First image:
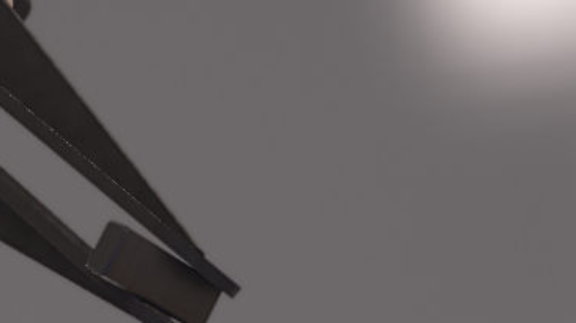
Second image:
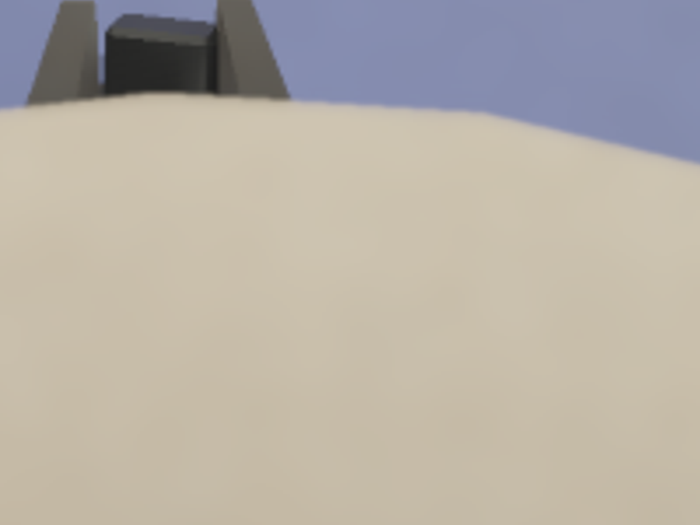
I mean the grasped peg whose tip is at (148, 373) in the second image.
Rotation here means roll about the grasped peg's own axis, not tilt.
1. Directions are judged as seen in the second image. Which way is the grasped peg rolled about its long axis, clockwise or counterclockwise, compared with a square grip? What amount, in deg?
Clockwise, 13°
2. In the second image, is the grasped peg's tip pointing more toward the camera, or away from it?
Away
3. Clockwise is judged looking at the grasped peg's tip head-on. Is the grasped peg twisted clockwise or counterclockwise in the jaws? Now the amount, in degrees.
Counterclockwise, 13°
